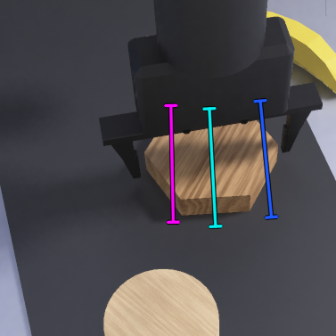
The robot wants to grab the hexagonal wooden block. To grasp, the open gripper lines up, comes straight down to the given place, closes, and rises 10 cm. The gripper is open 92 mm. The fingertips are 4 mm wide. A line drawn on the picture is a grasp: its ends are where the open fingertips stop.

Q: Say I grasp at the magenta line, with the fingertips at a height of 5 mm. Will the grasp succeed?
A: No.
